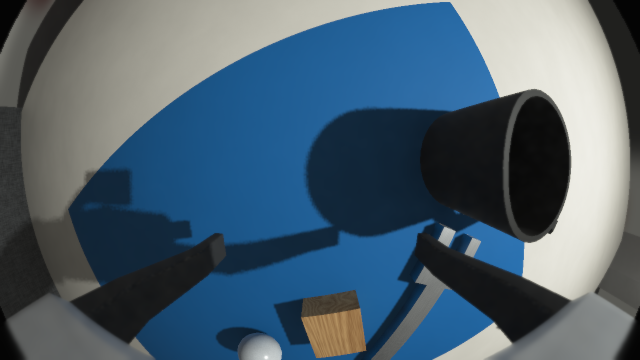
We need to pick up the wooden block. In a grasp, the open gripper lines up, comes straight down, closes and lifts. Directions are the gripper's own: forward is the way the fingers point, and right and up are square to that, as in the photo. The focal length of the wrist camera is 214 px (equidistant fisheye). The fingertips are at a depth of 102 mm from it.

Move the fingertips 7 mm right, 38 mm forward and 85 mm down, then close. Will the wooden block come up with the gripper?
Yes

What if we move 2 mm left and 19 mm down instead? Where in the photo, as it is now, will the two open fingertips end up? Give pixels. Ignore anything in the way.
(226, 274) and (407, 274)

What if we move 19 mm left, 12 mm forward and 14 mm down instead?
(208, 255) and (374, 261)

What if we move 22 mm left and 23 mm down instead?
(198, 275) and (373, 284)
